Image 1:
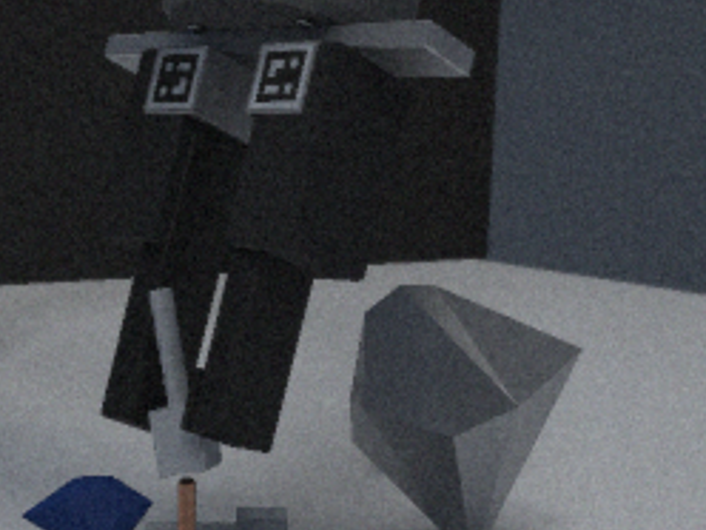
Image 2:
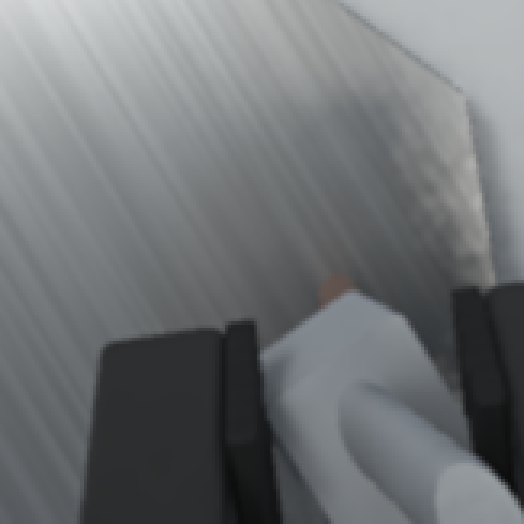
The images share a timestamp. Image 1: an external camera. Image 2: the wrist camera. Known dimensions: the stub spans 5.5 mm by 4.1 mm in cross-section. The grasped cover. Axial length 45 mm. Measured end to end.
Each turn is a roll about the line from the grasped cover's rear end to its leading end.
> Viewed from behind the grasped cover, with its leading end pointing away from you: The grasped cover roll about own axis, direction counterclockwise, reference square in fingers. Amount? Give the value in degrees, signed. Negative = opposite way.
25
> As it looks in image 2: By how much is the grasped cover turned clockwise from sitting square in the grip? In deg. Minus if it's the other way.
-25
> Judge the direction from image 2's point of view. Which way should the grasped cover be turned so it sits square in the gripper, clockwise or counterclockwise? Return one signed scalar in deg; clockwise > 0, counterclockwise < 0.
25
